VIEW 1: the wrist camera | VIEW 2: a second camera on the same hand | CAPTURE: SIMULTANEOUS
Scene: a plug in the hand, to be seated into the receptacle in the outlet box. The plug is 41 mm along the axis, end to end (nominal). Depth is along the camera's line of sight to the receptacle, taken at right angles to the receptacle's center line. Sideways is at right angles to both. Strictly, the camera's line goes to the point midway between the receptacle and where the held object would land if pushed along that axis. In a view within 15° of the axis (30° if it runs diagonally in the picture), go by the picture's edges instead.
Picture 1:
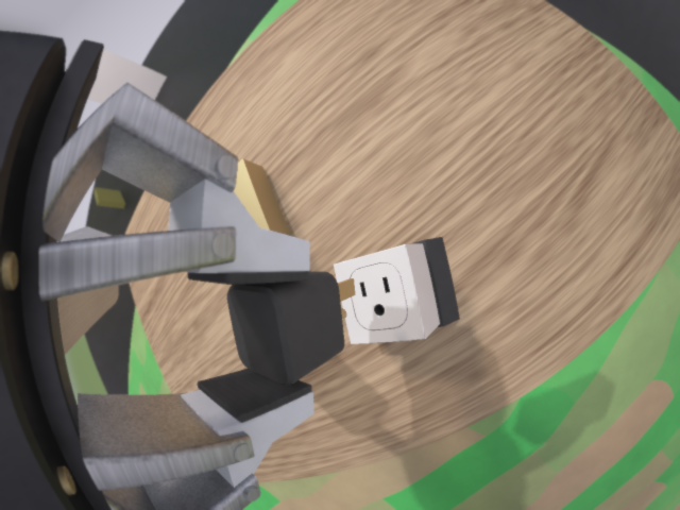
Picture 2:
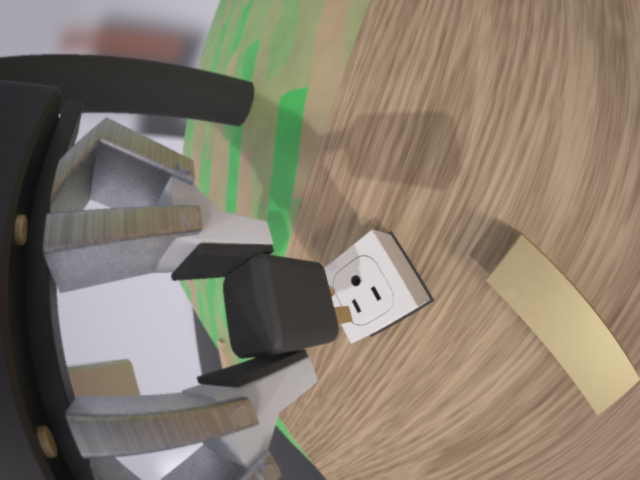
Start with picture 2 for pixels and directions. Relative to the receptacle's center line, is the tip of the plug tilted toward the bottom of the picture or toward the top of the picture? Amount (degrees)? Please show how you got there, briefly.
Tip at (334, 305)
30 mm back along its center line: (275, 308)
If it were straight, that would be at (277, 316)
The difference has a component of 7.7 px toward the top of the picture
At about 3.19 px/mm, that's 7.7 / 3.19 = 2.4 mm
Its tail end leans asin(2.4 / 30) = 5° that way, so its tip points toward the bottom of the picture
=> down, 5 degrees
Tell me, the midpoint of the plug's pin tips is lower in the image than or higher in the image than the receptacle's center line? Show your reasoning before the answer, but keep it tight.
Tip at (334, 305), receptacle at (361, 290)
Gap along the axis ≈ 26.7 mm
Pushed straight in, it lands at (365, 298)
Its miss has a component of 8.7 px toward the bottom of the picture
Scale that way ≈ 2.02 px/mm
Offset = 8.7 / 2.02 = 4.3 mm
=> lower
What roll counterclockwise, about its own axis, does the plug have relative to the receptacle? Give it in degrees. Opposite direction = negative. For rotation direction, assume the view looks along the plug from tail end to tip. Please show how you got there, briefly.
Across its tip, its midline runs from (329, 286) to (338, 325)
Matched to the receptacle, that would run from (326, 288) to (342, 324)
So it's rolled about 12° clockwise
=> -12
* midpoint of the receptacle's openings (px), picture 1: (376, 297)
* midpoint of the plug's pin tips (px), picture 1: (341, 298)
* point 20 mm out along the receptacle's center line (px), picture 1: (353, 306)
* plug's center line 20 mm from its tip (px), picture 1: (305, 314)
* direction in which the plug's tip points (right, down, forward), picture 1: [0.58, -0.13, 0.80]
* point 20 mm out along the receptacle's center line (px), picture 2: (338, 294)
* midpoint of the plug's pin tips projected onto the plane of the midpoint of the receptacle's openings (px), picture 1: (374, 288)
